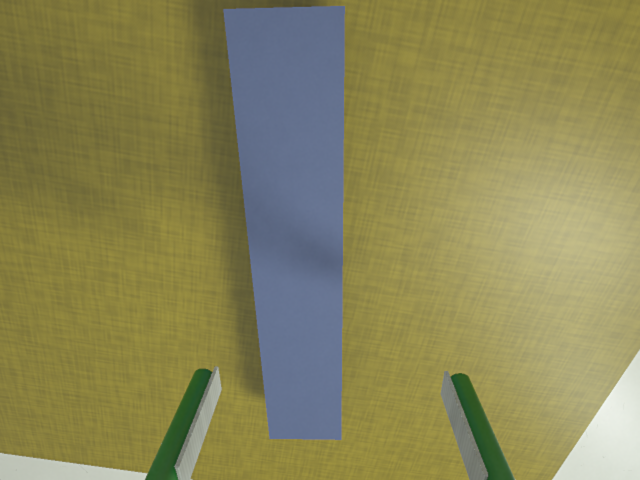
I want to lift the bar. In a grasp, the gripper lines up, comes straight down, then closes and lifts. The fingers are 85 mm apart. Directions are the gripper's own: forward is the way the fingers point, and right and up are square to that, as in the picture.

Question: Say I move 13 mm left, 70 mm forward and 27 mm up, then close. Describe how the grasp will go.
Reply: It's held firmly, and lifts cleanly.

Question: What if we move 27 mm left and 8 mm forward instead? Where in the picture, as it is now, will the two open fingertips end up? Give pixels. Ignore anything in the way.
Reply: (160, 362) and (369, 366)

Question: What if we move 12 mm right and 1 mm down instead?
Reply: (250, 380) and (473, 384)

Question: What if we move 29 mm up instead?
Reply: (210, 316) and (453, 319)
